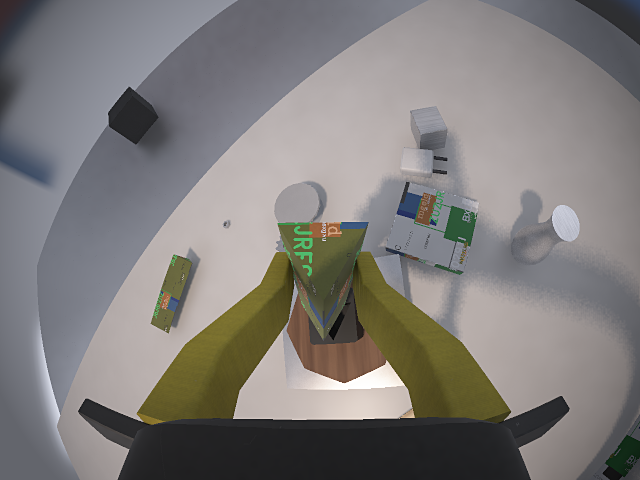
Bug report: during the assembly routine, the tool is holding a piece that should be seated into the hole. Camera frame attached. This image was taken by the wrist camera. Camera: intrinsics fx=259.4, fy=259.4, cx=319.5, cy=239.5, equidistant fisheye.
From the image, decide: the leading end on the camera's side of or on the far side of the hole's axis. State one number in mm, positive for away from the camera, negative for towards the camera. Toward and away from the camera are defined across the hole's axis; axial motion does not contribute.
2
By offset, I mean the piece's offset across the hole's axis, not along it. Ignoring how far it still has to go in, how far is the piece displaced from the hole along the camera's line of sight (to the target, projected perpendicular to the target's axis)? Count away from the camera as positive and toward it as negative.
+2 mm
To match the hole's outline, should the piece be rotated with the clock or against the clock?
against
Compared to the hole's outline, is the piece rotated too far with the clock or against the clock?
with
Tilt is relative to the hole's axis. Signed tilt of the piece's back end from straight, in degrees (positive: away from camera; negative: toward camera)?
-18°
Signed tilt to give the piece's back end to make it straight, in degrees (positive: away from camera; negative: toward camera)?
+18°
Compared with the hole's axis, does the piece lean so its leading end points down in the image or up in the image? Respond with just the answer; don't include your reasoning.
Down
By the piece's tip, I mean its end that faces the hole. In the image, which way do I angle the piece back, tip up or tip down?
Tip up
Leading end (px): (323, 316)
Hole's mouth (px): (331, 316)
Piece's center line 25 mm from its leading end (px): (323, 308)
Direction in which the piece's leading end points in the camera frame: [0.01, 0.48, 0.88]
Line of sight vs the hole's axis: 15 deg
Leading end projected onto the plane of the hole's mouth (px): (329, 315)
